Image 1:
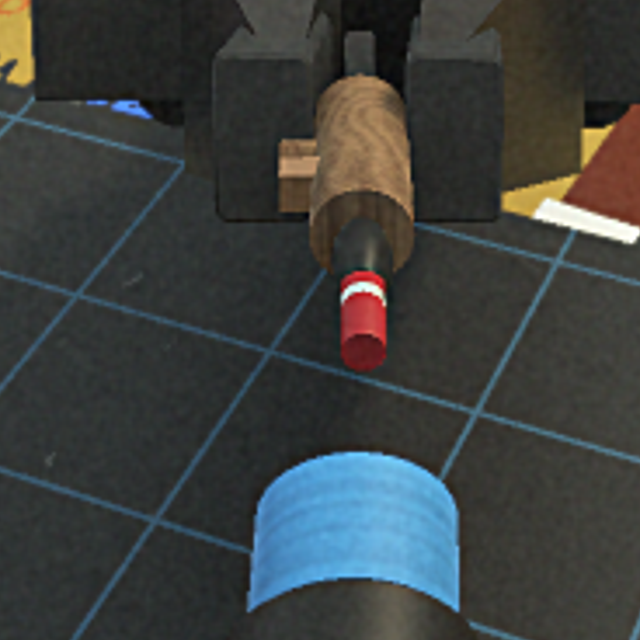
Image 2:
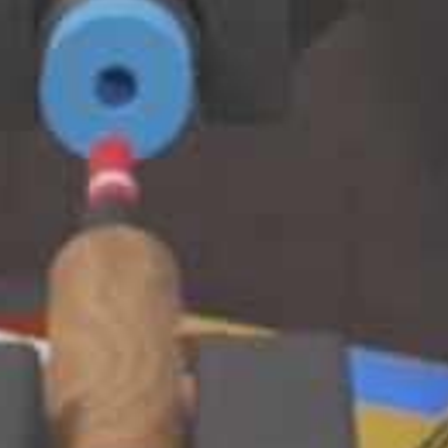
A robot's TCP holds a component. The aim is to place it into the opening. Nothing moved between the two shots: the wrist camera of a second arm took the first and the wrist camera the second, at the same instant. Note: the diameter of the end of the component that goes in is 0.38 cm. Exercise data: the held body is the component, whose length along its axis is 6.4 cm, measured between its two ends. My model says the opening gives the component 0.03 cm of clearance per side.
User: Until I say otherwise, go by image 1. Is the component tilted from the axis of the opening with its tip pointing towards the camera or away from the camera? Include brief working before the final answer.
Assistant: Tip at [363, 352]
50 mm back along its center line: [360, 107]
If it were straight, that would be at [374, 16]
The difference has a component of 84.7 px away from the camera
At about 7.7 px/mm, that's 84.7 / 7.7 = 11.0 mm
Its back end leans asin(11.0 / 50) = 13° that way, so its tip points towards the camera
Final answer: towards
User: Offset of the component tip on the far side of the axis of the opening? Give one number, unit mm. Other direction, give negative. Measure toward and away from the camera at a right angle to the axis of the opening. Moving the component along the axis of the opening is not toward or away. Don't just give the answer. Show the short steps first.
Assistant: Image 1: tip at [363, 352], opening at [357, 521]
Image 2: tip at [111, 153], opening at [116, 89]
Let g be the gap along the axis, d the offset away from image 1's camera, and s the offset to the right in image 1
s ≈ 0.1 mm
In image 1 it looks 13.6 mm out along the axis: 0.76 g - 0.65 d = 13.6
In image 2 it looks 5.6 mm out along the axis: 0.24 g + 0.96 d + 0.15 s = 5.6
Solving: g = 18.8 mm, d = 1.1 mm
Final answer: 1.1
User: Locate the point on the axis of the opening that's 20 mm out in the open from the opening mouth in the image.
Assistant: [363, 332]
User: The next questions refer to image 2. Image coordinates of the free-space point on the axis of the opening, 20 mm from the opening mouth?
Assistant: [110, 145]
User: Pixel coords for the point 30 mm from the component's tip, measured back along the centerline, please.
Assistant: [116, 357]
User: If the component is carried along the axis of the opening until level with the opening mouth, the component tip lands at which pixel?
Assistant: [116, 99]
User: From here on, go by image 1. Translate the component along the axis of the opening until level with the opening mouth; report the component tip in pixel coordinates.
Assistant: [357, 530]
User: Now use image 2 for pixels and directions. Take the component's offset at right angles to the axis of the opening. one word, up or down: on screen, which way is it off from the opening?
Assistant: down
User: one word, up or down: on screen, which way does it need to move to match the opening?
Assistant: up
